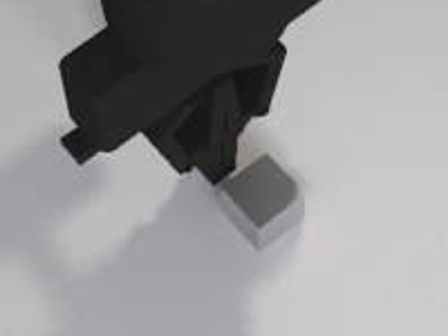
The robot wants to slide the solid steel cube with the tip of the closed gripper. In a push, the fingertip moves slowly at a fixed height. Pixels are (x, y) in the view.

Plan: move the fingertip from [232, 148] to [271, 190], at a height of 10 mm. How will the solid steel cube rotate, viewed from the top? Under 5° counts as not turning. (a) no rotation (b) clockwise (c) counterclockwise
b
